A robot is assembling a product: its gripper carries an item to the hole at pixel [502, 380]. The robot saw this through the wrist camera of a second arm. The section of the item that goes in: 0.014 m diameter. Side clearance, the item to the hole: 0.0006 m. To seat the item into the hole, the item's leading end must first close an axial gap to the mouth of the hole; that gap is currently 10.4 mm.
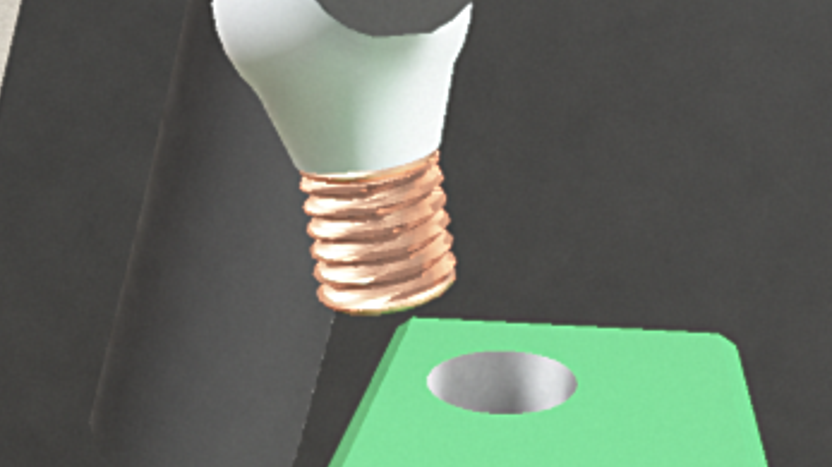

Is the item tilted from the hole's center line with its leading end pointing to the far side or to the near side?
Far side
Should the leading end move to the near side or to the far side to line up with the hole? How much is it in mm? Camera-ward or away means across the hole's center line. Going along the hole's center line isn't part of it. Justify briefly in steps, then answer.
Leading end at (388, 287), hole at (502, 380)
Gap along the axis ≈ 10.4 mm
Pushed straight in, it lands at (388, 387)
Its miss has a component of 6.8 px to the near side
Scale that way ≈ 4.25 px/mm
Offset = 6.8 / 4.25 = 1.6 mm
Answer: Far side, 1.6 mm
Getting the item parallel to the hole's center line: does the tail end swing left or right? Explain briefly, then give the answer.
Leading end at (388, 287)
20 mm back along its center line: (358, 91)
If it were straight, that would be at (388, 88)
The difference has a component of 29.4 px left
At about 10.45 px/mm, that's 29.4 / 10.45 = 2.8 mm
Its tail end leans asin(2.8 / 20) = 8° that way, so its leading end points right
Answer: Right
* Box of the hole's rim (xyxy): [427, 350, 577, 414]
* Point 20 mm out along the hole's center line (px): (505, 189)
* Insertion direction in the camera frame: [-0.01, 0.99, 0.14]
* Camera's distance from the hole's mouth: 12.2 cm
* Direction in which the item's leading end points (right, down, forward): [0.13, 0.98, 0.18]
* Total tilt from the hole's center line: 8°
